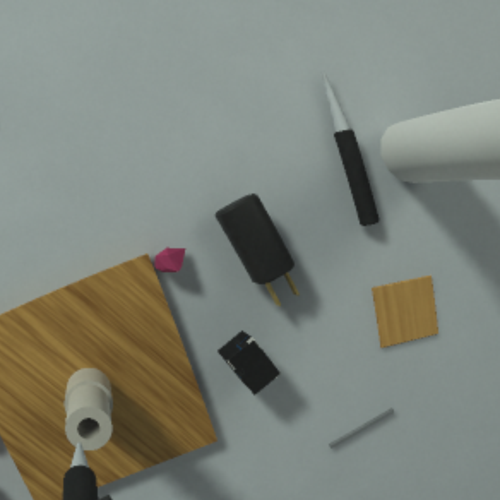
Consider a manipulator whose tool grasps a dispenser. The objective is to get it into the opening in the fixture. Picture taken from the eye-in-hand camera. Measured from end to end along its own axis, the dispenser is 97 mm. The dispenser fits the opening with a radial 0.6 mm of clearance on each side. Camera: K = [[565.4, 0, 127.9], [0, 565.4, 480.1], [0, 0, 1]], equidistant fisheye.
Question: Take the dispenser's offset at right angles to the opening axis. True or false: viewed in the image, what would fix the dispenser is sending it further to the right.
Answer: True

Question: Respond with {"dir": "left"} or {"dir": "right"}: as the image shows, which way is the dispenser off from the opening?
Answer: {"dir": "left"}

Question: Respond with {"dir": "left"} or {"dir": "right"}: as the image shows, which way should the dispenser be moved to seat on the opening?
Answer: {"dir": "right"}
